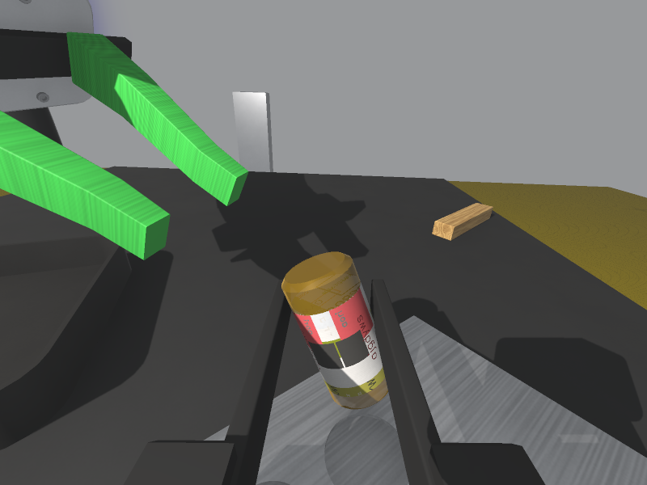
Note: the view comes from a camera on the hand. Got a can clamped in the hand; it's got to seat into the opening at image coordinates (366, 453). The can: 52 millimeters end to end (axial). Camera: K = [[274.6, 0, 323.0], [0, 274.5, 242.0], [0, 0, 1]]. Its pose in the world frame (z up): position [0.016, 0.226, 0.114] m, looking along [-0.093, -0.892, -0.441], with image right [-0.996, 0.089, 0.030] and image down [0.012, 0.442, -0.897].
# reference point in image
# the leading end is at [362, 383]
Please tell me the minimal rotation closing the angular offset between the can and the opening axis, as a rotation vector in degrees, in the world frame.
[-8, -19, -1]
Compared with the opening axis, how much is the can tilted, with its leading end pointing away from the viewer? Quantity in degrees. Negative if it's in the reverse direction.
-2
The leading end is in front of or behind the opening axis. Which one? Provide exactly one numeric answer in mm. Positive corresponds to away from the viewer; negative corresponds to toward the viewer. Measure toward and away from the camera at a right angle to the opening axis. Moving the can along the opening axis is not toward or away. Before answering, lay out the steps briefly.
Leading end at [362, 383], opening at [366, 453]
Gap along the axis ≈ 5.9 mm
Pushed straight in, it lands at [361, 393]
Its miss has a component of 57.8 px away from the viewer
Scale that way ≈ 2.69 px/mm
Offset = 57.8 / 2.69 = 21.5 mm
So: 21.5
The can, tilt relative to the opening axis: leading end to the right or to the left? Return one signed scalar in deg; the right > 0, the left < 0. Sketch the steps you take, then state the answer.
Leading end at [362, 383]
50 mm back along its center line: [316, 271]
If it were straight, that would be at [369, 269]
The difference has a component of 53.5 px to the left
At about 3.03 px/mm, that's 53.5 / 3.03 = 17.7 mm
Its tail end leans asin(17.7 / 50) = 21° that way, so its leading end points to the right
So: 21
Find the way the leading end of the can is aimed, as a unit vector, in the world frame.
[-0.36, 0.19, -0.91]
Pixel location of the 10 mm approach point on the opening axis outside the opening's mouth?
[368, 433]
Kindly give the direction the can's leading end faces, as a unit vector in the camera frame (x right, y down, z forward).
[0.35, 0.90, 0.27]
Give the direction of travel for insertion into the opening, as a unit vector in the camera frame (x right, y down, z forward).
[0.01, 0.92, 0.39]
